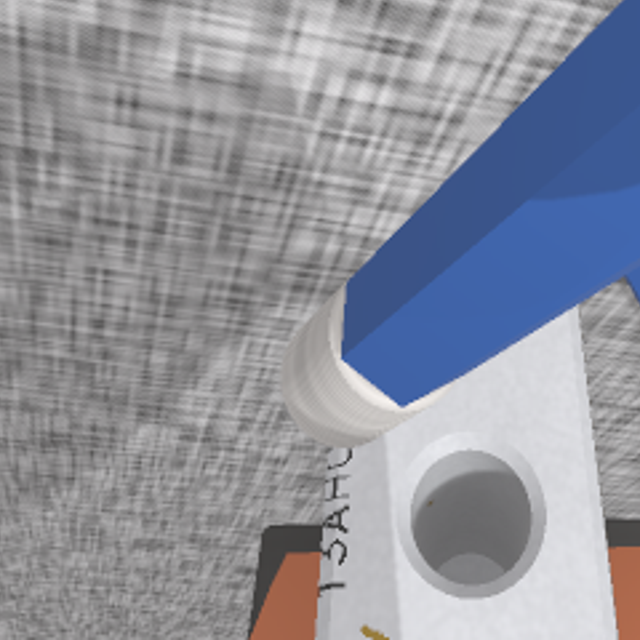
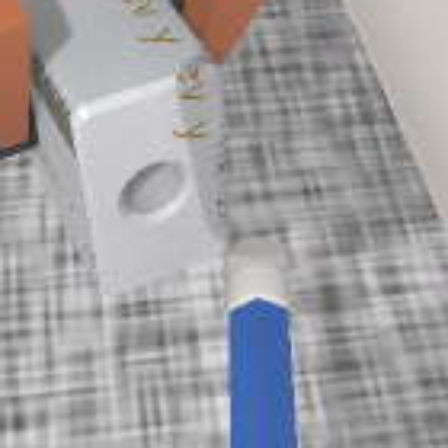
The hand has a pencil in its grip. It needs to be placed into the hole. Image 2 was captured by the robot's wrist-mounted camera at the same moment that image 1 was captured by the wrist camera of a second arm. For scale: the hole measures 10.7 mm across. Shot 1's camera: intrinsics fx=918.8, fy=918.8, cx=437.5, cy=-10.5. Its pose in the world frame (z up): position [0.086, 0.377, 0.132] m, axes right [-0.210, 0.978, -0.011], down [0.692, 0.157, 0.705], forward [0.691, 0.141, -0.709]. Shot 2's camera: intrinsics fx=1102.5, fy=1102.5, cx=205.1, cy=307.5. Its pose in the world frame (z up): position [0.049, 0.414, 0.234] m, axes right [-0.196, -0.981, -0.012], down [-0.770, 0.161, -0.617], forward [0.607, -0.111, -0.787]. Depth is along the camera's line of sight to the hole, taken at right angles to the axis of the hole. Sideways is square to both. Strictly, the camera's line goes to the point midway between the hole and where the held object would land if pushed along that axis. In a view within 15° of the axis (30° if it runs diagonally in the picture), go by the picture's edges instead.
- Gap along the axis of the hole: 15.3 mm
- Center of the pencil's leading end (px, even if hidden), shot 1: [339, 380]

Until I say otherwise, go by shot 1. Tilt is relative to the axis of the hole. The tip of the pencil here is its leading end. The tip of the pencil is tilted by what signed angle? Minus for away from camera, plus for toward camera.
-11°

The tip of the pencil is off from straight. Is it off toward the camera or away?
away

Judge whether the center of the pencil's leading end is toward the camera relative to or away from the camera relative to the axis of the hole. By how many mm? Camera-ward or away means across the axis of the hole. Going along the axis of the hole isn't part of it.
7.1 mm away
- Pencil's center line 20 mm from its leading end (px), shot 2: [260, 352]
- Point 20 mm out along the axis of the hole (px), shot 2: [209, 278]
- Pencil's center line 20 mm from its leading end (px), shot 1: [440, 300]
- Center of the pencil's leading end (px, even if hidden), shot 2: [256, 258]
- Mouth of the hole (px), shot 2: [156, 193]

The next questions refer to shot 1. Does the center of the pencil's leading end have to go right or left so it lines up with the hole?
Right

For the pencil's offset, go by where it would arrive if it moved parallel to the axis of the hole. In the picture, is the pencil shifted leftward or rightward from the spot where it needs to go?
It's shifted leftward.

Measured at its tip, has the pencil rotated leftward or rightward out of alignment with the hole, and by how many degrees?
Leftward, 23°

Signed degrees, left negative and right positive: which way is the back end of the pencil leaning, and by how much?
+23°
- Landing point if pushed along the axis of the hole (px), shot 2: [215, 196]
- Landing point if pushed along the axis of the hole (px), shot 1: [357, 445]
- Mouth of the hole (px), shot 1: [470, 510]
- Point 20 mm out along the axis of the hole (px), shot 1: [470, 429]

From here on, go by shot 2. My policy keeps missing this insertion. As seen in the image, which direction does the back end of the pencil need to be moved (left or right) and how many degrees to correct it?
Right, 21 degrees

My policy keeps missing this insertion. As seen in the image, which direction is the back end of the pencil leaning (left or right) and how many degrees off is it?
Left, 21 degrees
